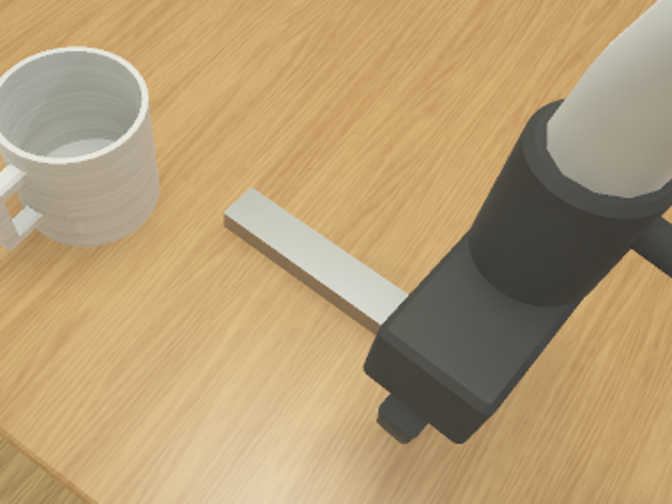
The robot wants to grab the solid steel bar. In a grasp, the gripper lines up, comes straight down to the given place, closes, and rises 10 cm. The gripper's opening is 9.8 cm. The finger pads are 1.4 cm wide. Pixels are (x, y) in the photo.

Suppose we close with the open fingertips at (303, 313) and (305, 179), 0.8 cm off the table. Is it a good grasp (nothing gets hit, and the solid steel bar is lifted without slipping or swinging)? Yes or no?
No
